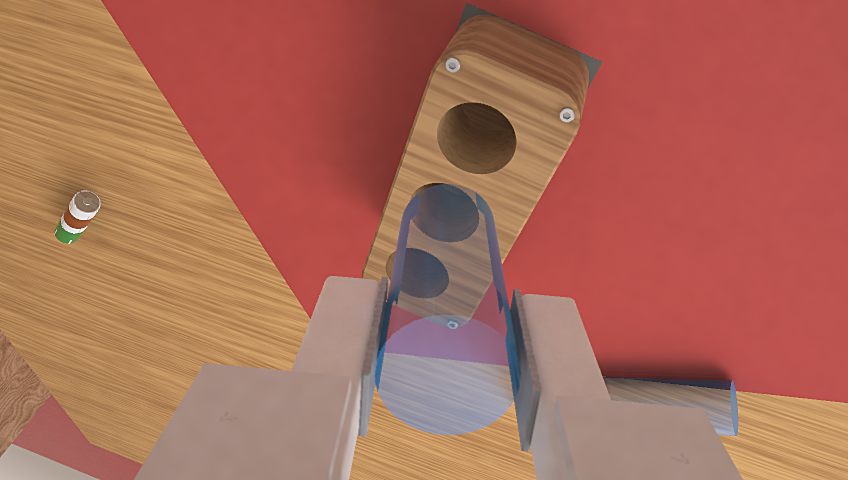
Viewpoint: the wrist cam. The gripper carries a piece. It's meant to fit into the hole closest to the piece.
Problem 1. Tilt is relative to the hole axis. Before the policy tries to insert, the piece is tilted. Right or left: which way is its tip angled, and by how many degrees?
Left, 8.5 degrees

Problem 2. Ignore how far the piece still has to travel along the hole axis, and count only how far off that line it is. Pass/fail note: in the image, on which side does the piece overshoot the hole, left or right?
Right

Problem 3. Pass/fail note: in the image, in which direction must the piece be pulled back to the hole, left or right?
Left

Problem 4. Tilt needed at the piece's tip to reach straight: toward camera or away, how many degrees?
Toward, 19.2°

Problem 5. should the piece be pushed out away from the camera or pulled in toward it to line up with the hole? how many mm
pulled in toward the camera, 0.8 mm
